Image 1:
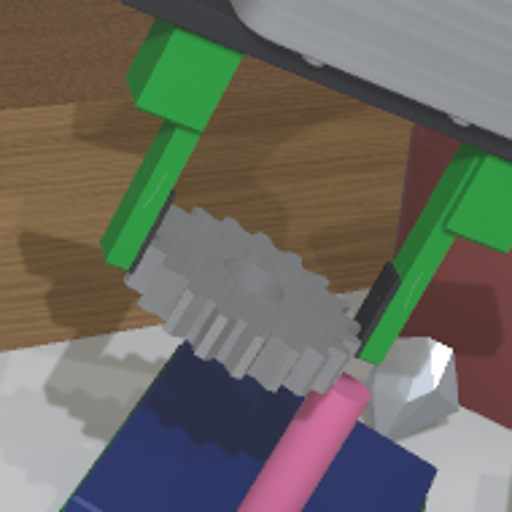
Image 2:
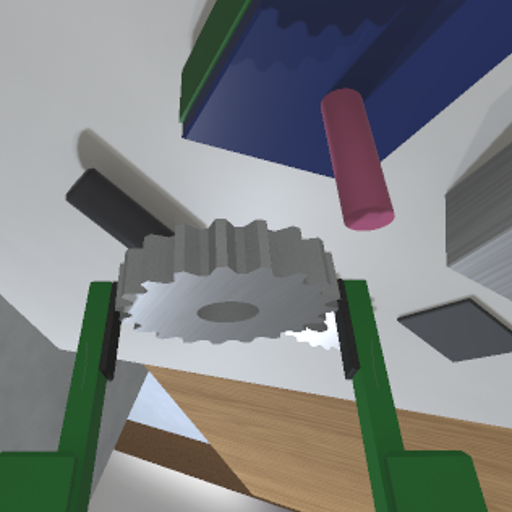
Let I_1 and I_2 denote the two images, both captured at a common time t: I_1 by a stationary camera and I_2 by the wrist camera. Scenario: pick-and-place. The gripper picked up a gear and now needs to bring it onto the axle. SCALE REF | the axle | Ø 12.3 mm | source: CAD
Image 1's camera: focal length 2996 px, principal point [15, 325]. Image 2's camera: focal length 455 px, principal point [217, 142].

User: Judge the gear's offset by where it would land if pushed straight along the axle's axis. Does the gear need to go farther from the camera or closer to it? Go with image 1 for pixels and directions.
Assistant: Farther from the camera, by 22.5 mm.
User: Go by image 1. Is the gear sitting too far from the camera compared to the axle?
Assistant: No
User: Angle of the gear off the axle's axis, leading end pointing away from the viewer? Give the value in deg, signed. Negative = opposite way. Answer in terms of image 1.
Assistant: -1
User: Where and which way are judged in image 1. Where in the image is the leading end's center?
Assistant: [229, 318]
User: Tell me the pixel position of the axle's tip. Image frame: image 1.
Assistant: [346, 385]
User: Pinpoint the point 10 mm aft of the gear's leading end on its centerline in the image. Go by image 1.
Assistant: [252, 281]
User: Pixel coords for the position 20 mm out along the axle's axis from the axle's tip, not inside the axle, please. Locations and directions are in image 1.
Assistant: [390, 313]
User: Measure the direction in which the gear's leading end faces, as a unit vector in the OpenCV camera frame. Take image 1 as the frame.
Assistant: [-0.46, 0.78, 0.42]
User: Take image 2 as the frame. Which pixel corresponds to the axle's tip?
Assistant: [369, 219]
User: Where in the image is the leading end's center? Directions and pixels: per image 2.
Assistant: [226, 270]
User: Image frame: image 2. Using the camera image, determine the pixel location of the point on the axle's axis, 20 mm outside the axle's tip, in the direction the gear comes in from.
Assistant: [388, 299]
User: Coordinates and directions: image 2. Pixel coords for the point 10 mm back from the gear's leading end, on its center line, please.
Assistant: [228, 310]
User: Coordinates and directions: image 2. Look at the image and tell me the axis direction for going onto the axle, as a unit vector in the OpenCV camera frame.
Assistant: [0.00, -0.78, 0.63]
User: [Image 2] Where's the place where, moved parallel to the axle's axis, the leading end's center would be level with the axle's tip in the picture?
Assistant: [225, 237]
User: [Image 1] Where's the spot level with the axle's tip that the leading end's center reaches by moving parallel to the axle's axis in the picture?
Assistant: [209, 352]
